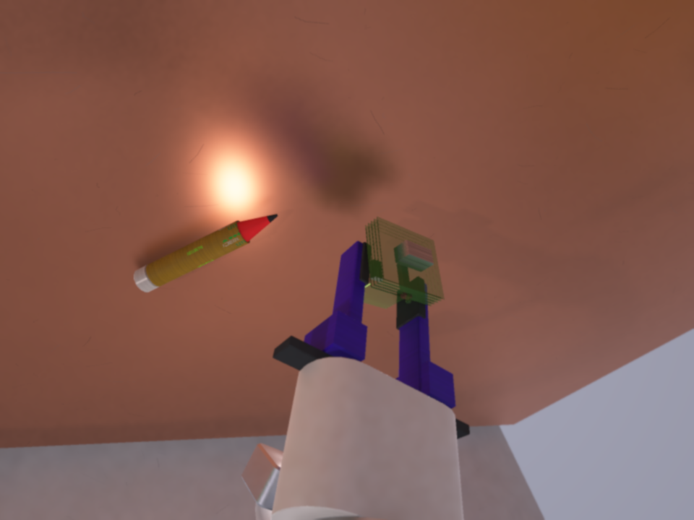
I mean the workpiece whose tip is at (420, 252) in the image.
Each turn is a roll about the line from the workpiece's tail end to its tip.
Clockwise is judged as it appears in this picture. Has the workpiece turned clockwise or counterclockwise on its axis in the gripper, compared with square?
counterclockwise
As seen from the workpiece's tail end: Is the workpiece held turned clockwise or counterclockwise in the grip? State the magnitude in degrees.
clockwise, 15 degrees
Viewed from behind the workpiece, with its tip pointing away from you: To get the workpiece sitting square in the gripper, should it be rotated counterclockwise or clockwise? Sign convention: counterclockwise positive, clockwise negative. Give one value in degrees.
15
